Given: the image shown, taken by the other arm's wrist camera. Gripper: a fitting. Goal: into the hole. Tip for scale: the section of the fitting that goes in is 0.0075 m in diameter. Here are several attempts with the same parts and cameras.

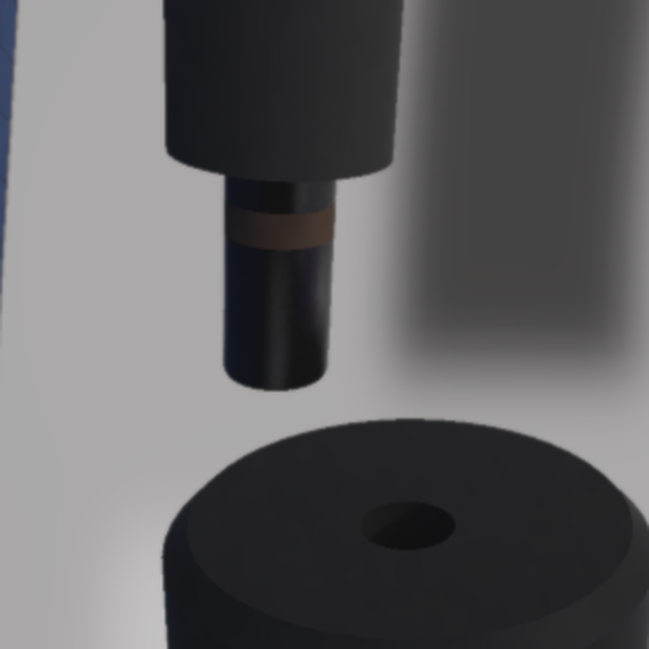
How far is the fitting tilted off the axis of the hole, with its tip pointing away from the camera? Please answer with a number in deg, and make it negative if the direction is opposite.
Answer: 6
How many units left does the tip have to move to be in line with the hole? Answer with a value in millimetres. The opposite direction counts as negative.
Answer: -10
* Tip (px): (276, 368)
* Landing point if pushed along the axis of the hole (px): (280, 552)
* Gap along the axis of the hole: 15 mm

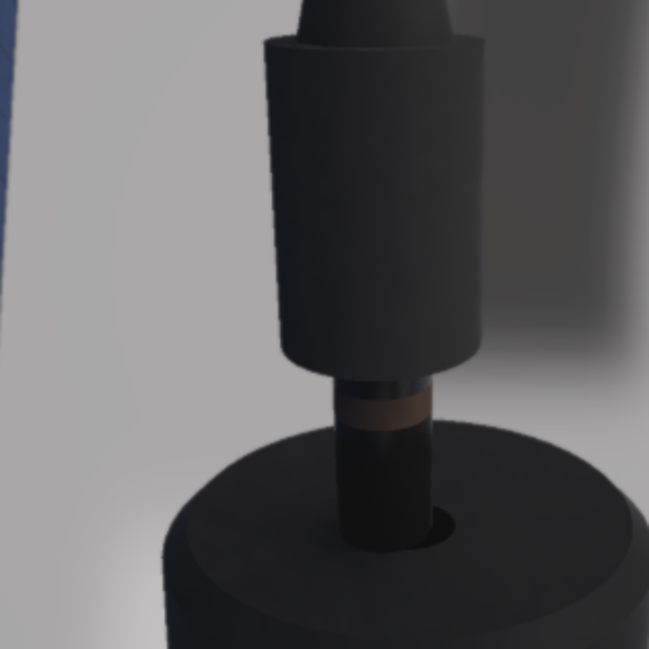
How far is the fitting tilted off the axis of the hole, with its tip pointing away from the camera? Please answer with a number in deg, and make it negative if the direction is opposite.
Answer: 4
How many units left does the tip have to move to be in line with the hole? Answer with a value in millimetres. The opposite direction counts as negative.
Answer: -2
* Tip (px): (385, 526)
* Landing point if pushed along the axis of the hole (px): (385, 531)
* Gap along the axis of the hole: 0 mm

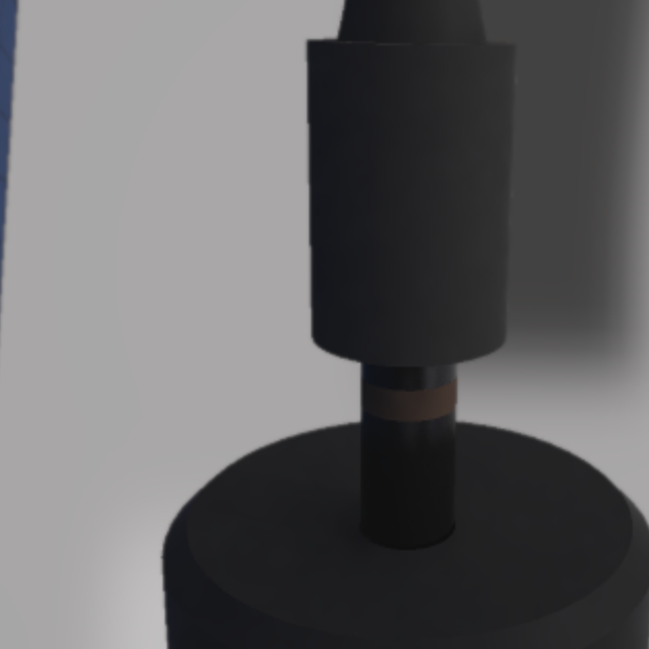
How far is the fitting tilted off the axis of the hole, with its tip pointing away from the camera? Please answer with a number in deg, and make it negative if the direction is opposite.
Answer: 0
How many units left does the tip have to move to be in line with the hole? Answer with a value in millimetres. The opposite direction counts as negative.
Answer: 0
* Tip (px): (407, 523)
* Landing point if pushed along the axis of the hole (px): (407, 524)
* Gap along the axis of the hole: 0 mm

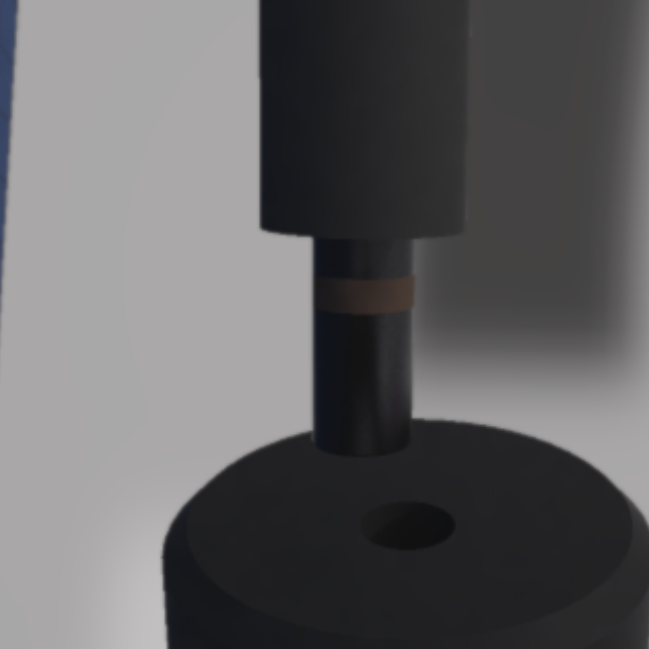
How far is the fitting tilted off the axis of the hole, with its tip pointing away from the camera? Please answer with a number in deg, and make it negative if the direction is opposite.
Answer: -7
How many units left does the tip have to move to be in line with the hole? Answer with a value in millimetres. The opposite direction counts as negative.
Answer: -4
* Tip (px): (362, 441)
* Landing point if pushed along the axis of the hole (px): (362, 545)
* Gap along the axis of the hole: 9 mm

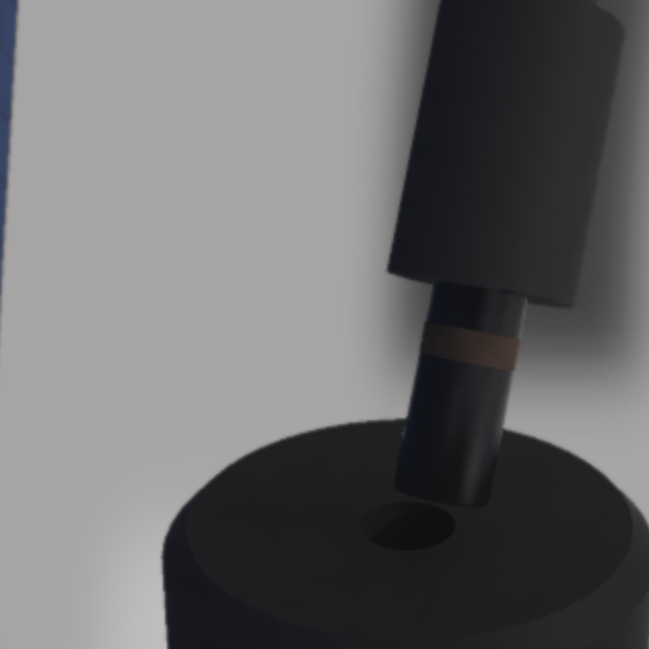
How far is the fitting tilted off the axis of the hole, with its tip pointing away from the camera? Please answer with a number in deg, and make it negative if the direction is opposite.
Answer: -18
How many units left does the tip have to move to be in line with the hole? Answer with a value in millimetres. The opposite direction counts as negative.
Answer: 3
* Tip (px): (440, 495)
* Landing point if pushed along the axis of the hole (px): (439, 544)
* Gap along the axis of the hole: 4 mm

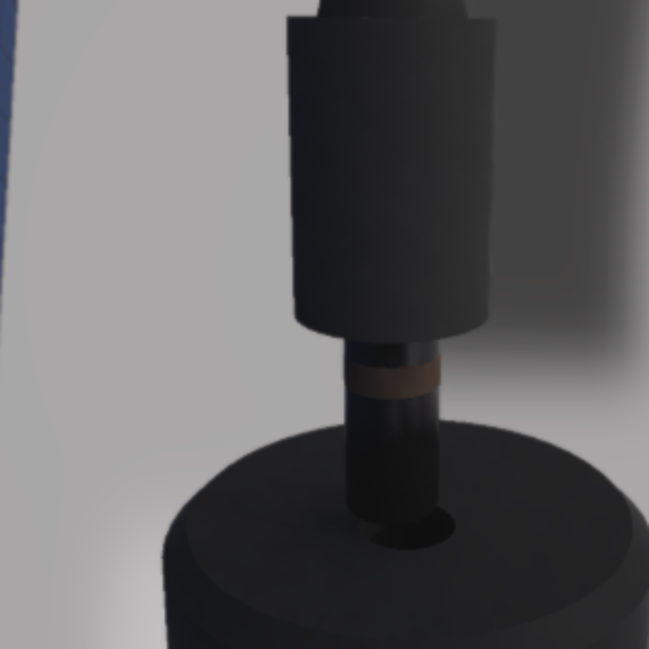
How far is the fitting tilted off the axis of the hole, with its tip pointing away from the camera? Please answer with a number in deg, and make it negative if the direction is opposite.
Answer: 0
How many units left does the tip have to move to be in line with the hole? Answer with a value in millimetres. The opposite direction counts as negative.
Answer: -1
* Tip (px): (392, 502)
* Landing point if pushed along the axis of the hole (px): (391, 522)
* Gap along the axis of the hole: 2 mm
